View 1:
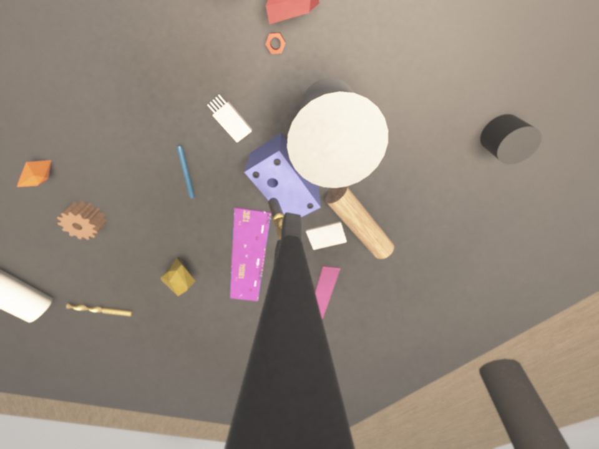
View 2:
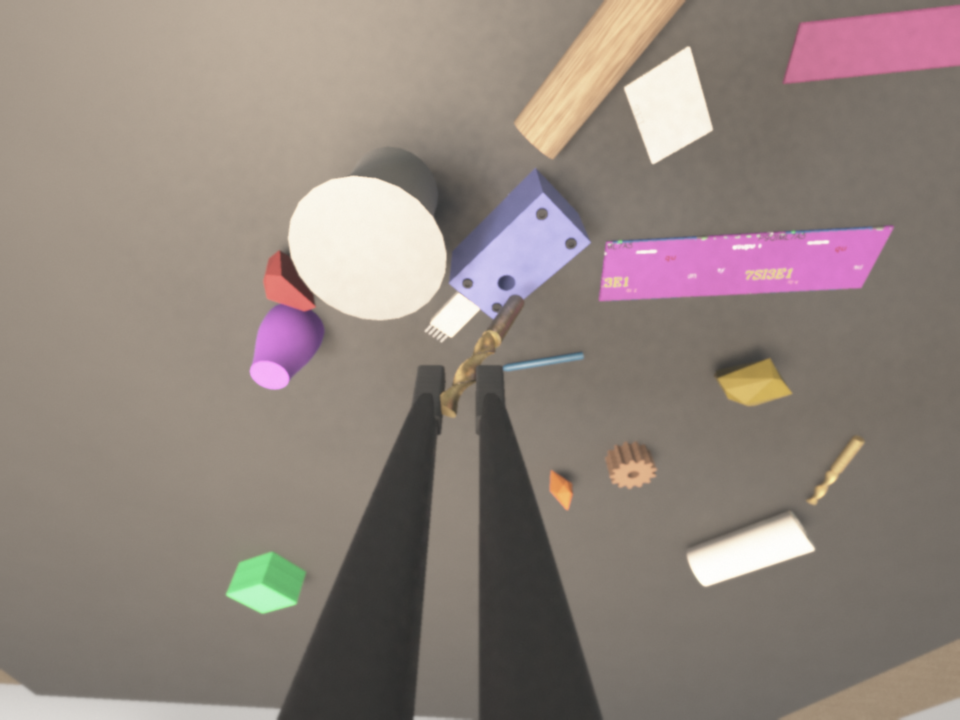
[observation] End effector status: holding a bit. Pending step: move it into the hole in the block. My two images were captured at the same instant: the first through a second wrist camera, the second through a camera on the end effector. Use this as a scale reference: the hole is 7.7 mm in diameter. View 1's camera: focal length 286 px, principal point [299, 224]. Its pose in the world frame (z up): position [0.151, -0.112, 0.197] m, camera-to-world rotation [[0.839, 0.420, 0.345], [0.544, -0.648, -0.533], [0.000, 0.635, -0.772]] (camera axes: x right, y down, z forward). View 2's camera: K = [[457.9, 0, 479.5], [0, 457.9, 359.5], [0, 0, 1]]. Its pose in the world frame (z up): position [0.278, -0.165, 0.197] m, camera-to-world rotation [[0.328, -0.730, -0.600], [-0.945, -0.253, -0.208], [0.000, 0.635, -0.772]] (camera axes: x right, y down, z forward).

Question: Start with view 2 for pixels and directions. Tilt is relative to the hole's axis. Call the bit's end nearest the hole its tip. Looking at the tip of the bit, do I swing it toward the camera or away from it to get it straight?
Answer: Toward

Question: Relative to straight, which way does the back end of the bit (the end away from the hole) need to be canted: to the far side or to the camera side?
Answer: Far side

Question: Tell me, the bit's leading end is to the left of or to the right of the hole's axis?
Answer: right

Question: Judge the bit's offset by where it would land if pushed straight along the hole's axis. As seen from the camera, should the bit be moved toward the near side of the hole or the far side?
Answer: far

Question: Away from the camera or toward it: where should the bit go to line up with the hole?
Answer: Away from it

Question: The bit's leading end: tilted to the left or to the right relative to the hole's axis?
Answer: right

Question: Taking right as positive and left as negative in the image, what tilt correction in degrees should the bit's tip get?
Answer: -18°
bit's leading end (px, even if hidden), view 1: [273, 202]
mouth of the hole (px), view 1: [272, 182]
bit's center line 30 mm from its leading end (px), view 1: [279, 218]
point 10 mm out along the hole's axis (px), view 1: [271, 190]
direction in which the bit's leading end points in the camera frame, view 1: [-0.19, -0.37, 0.91]
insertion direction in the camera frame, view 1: [0.00, -0.64, 0.77]
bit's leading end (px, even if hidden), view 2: [516, 301]
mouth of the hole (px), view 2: [506, 282]
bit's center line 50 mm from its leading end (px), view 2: [471, 370]
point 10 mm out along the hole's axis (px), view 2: [507, 295]
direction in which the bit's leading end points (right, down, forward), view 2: [0.33, -0.51, 0.80]
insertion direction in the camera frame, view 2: [0.00, -0.64, 0.77]
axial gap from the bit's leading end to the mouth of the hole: 18 mm
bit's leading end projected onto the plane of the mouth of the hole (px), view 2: [513, 278]
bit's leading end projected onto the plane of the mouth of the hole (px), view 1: [275, 187]

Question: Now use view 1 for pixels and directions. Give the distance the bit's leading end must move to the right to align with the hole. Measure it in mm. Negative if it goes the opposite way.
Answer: -2
